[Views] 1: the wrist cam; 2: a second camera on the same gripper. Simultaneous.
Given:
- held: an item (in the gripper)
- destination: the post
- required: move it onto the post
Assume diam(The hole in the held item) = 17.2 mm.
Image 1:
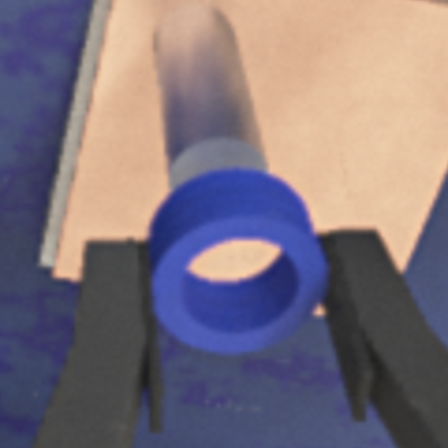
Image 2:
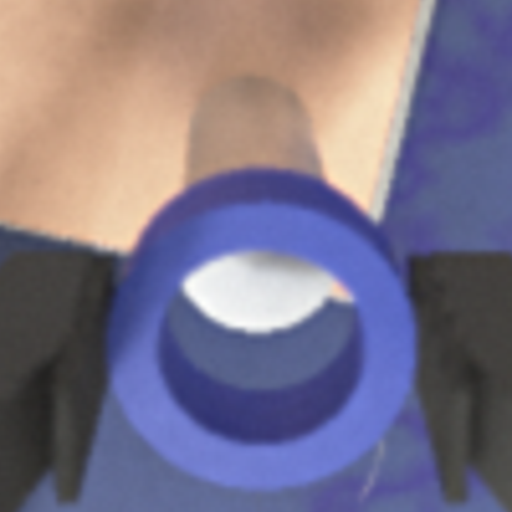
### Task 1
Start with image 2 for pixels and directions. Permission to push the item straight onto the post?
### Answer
Yes. It's lined up and straight, so guide it straight on.
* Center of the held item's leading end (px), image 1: x=229, y=236
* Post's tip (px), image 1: x=219, y=181
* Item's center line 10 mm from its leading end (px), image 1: x=238, y=277
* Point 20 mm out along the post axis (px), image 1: x=232, y=255
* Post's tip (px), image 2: x=258, y=251
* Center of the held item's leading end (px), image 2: x=261, y=301
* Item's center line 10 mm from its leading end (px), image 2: x=261, y=340
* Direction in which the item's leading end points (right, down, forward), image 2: [0.00, -0.12, 0.99]
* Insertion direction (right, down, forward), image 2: [-0.02, -0.12, 0.99]
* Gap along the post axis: 15 mm
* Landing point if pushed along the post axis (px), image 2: x=258, y=252
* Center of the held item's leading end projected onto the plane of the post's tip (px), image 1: x=220, y=180
